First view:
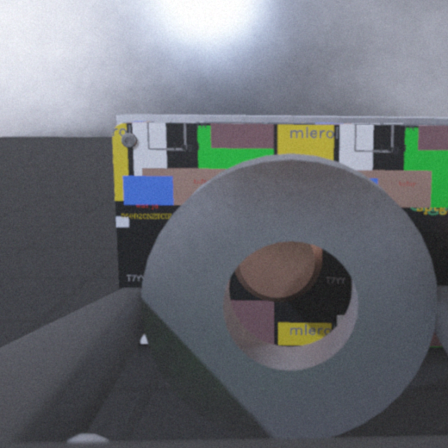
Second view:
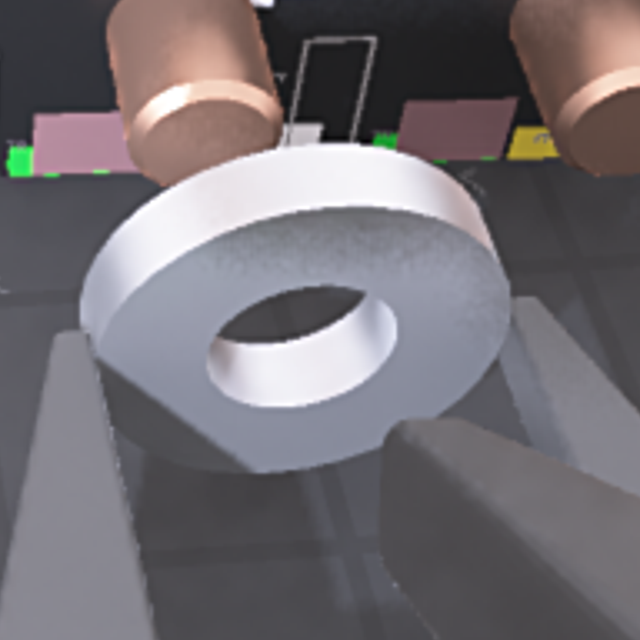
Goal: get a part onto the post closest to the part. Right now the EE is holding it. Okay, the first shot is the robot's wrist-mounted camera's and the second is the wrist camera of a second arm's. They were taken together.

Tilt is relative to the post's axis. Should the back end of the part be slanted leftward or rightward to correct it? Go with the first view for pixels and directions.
It should be slanted leftward.

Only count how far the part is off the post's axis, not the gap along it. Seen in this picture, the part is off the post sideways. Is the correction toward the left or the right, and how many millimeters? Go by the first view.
Toward the left, 4.8 mm

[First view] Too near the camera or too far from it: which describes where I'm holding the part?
Too near the camera.

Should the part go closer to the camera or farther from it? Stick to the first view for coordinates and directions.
Farther
